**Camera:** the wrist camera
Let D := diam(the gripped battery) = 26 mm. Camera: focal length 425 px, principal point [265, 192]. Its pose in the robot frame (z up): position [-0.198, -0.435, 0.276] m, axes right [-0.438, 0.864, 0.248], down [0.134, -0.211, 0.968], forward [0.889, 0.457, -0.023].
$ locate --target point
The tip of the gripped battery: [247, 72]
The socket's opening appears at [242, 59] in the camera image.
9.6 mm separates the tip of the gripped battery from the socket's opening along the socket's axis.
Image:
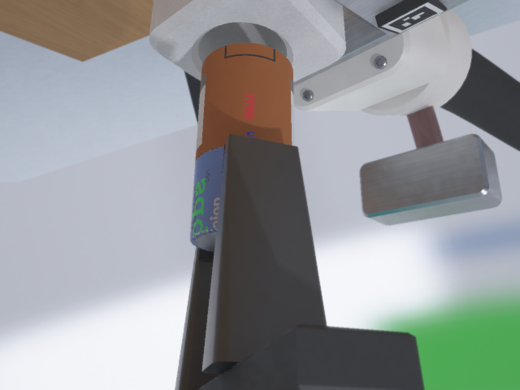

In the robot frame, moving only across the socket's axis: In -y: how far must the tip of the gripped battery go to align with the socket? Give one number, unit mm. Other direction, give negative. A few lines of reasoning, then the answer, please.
Move right ≈ -1.6 mm, along [-0.38, 0.88, 0.27]
Move away from the camera ≈ 6.2 mm, along [0.90, 0.30, 0.31]
y: -1.6 × 0.88 + 6.2 × 0.3 = 0.5 mm
Answer: -0.5
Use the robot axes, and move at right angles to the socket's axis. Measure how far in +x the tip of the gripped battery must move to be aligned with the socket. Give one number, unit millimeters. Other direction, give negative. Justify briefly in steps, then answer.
Move right ≈ -1.6 mm, along [-0.38, 0.88, 0.27]
Move away from the camera ≈ 6.2 mm, along [0.90, 0.30, 0.31]
x: -1.6 × -0.38 + 6.2 × 0.9 = 6.2 mm
Answer: 6.2
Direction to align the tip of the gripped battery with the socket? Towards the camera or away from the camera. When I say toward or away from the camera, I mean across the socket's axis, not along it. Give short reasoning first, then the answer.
Tip at [247, 72], socket at [242, 59]
Gap along the axis ≈ 9.6 mm
Pushed straight in, it lands at [248, 45]
Its miss has a component of 13.8 px towards the camera
Scale that way ≈ 2.22 px/mm
Offset = 13.8 / 2.22 = 6.2 mm
Answer: Away
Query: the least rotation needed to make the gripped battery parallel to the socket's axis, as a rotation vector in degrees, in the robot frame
[0, 0, 0]
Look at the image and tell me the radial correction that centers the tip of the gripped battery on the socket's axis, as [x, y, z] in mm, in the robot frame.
[6.2, 0.4, 1.5]
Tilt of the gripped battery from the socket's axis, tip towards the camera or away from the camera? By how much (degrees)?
0°
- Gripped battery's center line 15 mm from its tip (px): [246, 118]
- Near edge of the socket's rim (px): [243, 27]
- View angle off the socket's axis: 51°
